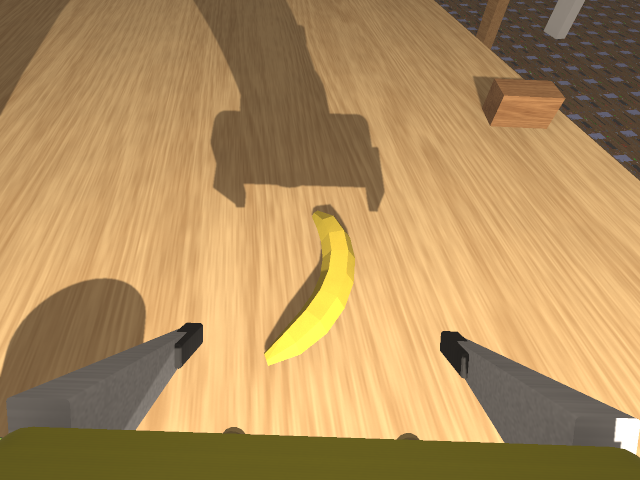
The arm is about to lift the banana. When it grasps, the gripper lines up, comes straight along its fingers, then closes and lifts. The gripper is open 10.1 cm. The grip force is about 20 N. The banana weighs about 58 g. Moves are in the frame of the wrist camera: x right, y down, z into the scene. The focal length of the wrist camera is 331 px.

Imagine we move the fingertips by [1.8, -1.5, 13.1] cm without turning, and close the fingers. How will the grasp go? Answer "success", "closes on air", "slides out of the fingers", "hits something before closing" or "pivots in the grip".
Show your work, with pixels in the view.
Open fingertips: [281, 269] and [403, 273]
Their height above the table: 1.4 cm
Way in: clear.
The fingers overlap it by 1.8 cm from their tips.
Width at the pads: 2.7 cm
Once gripped, the pads press on it about 5° from head-on.
Weight: about 58 g
Center of mass: [326, 277]
The pads can hold that.
Answer: success
